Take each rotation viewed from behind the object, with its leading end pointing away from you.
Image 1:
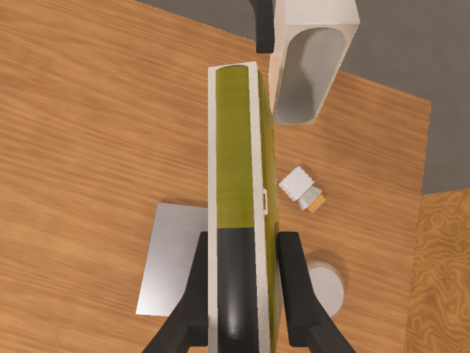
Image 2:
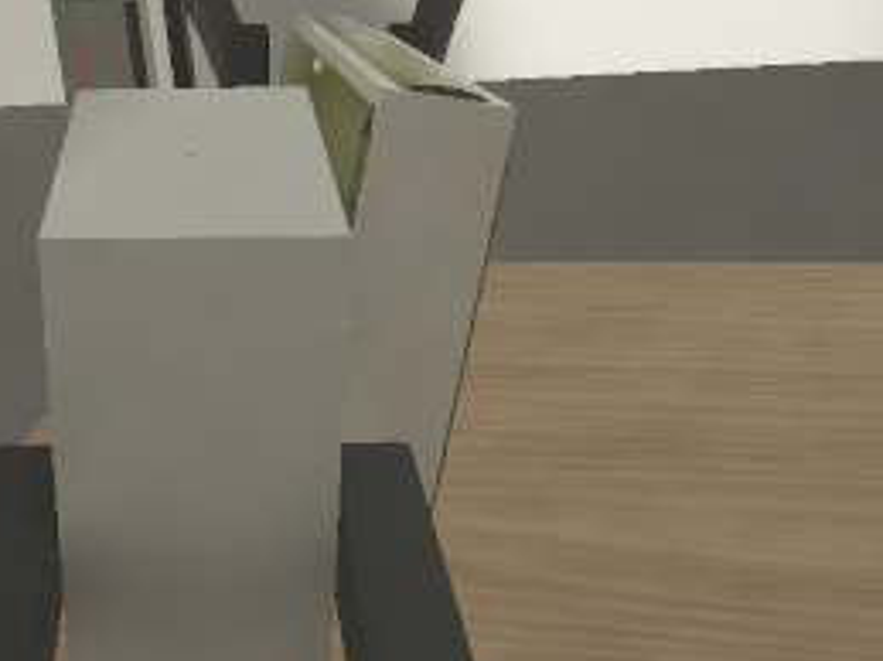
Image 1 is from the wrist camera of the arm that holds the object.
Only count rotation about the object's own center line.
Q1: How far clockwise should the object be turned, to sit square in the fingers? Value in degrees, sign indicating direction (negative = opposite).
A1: 10
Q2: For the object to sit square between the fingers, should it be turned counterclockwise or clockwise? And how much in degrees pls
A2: 10 deg clockwise
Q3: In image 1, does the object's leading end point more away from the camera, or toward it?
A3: away
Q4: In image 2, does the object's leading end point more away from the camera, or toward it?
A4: toward
